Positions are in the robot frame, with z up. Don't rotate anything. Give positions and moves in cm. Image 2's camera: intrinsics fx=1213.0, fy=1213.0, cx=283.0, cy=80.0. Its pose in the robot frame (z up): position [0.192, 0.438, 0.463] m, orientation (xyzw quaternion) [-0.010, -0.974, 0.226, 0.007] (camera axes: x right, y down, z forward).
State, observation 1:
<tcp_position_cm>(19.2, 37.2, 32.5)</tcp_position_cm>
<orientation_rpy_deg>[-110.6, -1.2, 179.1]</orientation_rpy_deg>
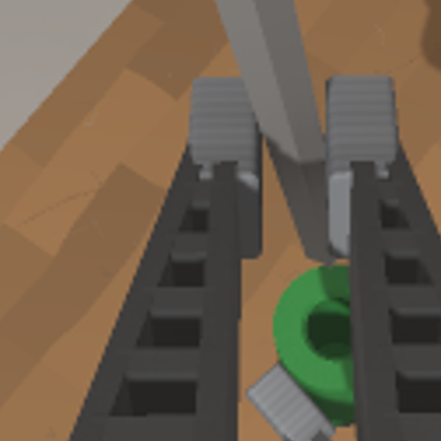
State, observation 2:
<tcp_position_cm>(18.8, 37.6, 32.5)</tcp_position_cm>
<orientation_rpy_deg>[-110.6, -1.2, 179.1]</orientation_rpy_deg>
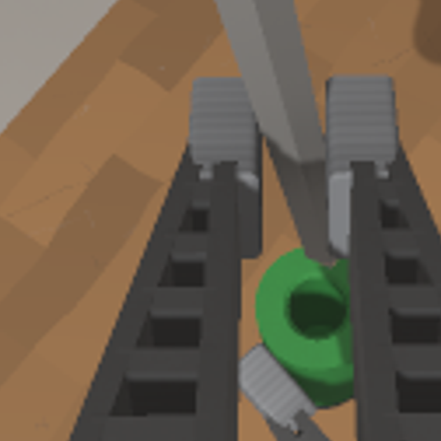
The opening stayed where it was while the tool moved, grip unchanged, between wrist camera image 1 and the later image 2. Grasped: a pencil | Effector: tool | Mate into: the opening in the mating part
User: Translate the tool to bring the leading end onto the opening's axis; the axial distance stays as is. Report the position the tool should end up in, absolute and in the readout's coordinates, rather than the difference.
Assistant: (19.1, 37.9, 32.5)
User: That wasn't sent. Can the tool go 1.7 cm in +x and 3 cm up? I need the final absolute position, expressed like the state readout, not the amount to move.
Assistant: (20.5, 37.6, 35.5)
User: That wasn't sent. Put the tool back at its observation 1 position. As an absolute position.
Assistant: (19.2, 37.2, 32.5)
